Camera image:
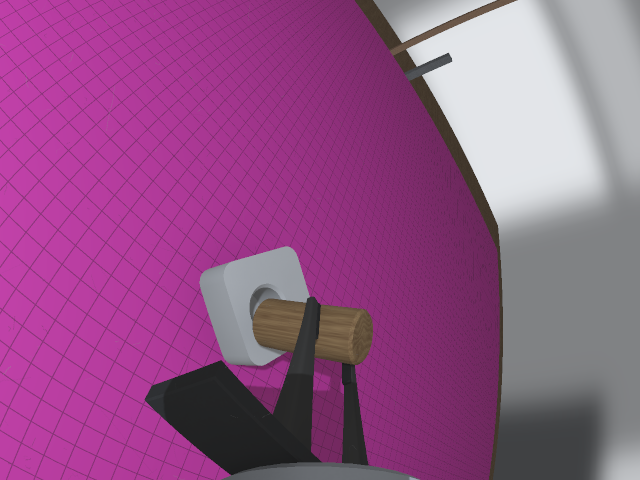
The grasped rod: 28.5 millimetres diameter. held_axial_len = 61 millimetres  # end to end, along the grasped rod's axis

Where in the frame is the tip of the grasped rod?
(266, 322)

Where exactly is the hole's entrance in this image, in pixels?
(269, 309)

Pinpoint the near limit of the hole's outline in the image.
(252, 311)

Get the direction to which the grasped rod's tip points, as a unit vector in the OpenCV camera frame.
[-0.86, -0.01, 0.51]

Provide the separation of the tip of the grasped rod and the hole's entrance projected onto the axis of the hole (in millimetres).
7.7

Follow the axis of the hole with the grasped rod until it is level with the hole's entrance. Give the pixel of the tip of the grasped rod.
(258, 323)

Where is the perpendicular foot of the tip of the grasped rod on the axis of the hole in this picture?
(278, 308)

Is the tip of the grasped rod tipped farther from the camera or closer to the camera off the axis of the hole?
closer

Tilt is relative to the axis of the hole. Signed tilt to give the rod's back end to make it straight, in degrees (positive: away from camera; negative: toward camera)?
-8.8°

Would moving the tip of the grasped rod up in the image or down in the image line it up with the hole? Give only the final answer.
up

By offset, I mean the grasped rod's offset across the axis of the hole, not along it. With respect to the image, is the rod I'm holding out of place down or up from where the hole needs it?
down

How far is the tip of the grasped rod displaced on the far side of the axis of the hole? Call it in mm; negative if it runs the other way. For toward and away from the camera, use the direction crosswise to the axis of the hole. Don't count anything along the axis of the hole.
-10.9

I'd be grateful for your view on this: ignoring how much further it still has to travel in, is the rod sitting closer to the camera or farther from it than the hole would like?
closer

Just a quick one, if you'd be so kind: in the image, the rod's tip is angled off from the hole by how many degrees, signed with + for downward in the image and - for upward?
-13.2°

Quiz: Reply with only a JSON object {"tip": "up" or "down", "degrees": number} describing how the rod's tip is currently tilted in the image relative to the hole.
{"tip": "up", "degrees": 13.2}

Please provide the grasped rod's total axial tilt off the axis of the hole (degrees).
15.8
